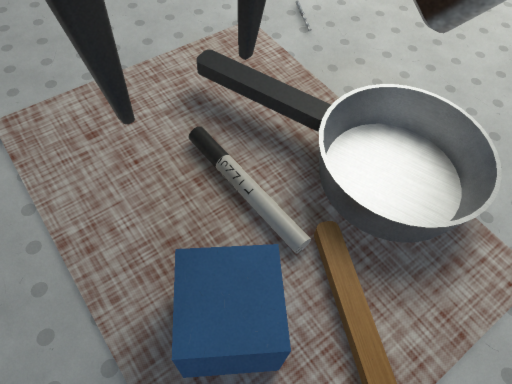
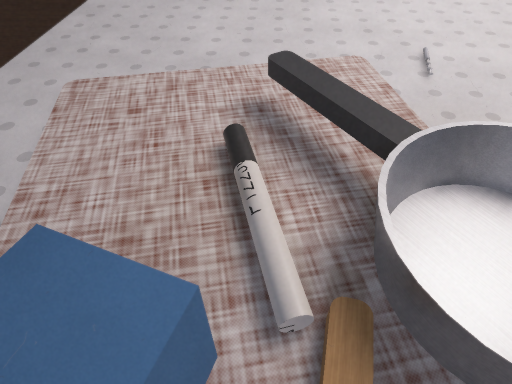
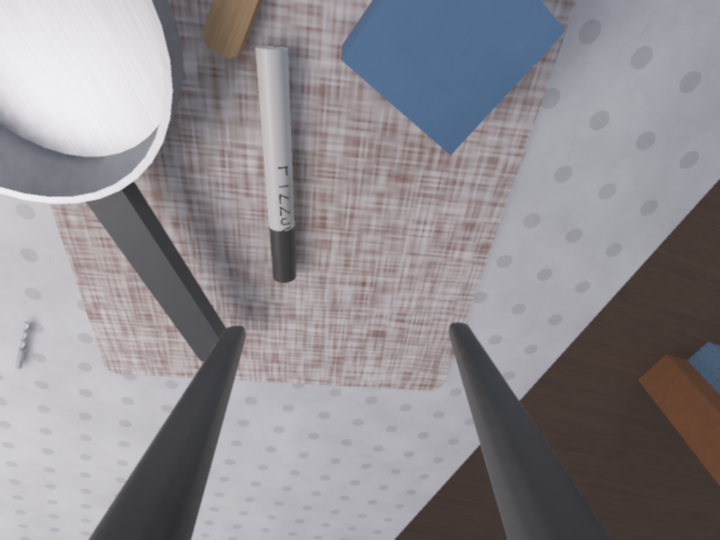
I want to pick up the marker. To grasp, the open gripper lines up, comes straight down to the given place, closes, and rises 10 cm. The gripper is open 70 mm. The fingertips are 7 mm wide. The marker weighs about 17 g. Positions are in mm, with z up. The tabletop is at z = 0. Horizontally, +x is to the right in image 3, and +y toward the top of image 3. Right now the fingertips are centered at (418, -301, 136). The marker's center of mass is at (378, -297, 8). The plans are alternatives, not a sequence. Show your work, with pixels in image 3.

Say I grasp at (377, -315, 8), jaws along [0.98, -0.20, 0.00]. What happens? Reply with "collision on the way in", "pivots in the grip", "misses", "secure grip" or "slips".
Open fingertips: (223, 198) and (336, 217)
Their height above the table: 8 mm
Way in: clear.
The fingers overlap it by 8 mm from their tips.
Width at the pads: 16 mm
Once gripped, the pads press on it about 10° from head-on.
Weight: about 17 g
Center of mass: (279, 181), 18 mm horizontally from the middle of where it's gripped
The pads can hold that.
Answer: secure grip

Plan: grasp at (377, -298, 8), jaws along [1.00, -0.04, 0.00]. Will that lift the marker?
Open fingertips: (219, 180) and (337, 183)
Their height above the table: 8 mm
Way in: clear.
The fingers overlap it by 8 mm from their tips.
Width at the pads: 15 mm
Once gripped, the pads press on it head-on.
Weight: about 17 g
Center of mass: (279, 181), 0 mm horizontally from the middle of where it's gripped
The pads can hold that.
Answer: Yes.

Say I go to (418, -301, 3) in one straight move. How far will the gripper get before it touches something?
Path of the gripper's tip: (348, 330) to (346, 183)
Height above the table: 136 mm to 3 mm
After 121 mm, a finger hits the marker at (278, 189).
Answer: About 121 mm

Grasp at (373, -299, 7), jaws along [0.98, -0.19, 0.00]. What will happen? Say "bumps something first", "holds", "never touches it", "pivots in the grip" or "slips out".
Open fingertips: (212, 173) and (329, 193)
Their height above the table: 7 mm
Way in: clear.
The fingers overlap it by 9 mm from their tips.
Width at the pads: 16 mm
Once gripped, the pads press on it about 5° from head-on.
Weight: about 17 g
Center of mass: (279, 181), 3 mm horizontally from the middle of where it's gripped
The pads can hold that.
Answer: holds

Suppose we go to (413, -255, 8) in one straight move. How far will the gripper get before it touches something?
Path of the gripper's tip: (348, 330) to (335, 105)
Height above the table: 136 mm to 8 mm
After 109 mm, a finger hits the cube at (435, 141).
Answer: About 109 mm

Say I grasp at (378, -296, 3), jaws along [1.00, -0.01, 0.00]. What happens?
Open fingertips: (222, 175) and (337, 175)
Their height above the table: 3 mm
Way in: clear.
The fingers overlap it by 13 mm from their tips.
Width at the pads: 15 mm
Once gripped, the pads press on it head-on.
Weight: about 17 g
Center of mass: (279, 181), 1 mm horizontally from the middle of where it's gripped
The pads can hold that.
Answer: It's held firmly, and lifts cleanly.
